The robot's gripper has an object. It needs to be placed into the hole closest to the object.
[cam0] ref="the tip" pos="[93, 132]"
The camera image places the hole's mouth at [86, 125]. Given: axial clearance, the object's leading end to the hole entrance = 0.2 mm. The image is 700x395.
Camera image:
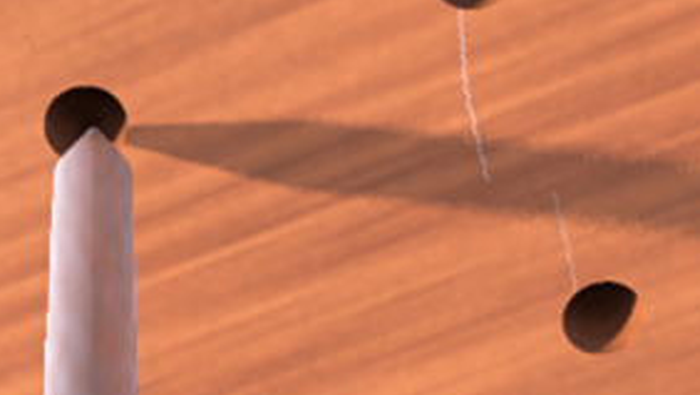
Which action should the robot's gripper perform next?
It's lined up and straight, so guide it straight in.
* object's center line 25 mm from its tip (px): [91, 346]
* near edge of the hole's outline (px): [87, 85]
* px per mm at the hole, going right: 18.4
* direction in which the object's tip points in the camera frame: [0.00, -0.54, 0.84]
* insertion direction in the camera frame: [0.02, -0.54, 0.84]
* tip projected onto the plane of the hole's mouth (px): [93, 131]
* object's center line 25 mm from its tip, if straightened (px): [84, 345]
